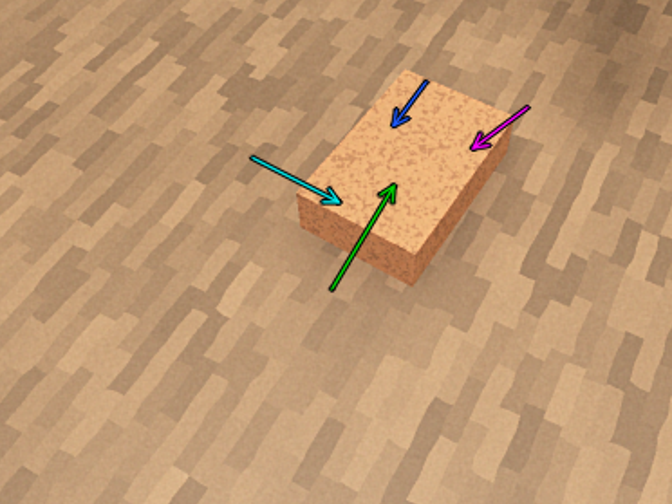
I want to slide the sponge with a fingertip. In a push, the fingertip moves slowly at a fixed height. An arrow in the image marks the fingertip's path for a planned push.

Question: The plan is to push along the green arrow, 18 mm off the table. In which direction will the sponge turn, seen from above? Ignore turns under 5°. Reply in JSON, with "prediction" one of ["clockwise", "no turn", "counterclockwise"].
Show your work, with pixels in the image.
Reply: The push goes from (331, 289) to (393, 186).
In the image, it goes mostly up.
The center of mass is at (408, 171). Projected to the push's height, it's at (409, 163).
The push's line passes through the center of mass.
Pushing up, through the center of mass, slides it with almost no turn.
Answer: {"prediction": "no turn"}
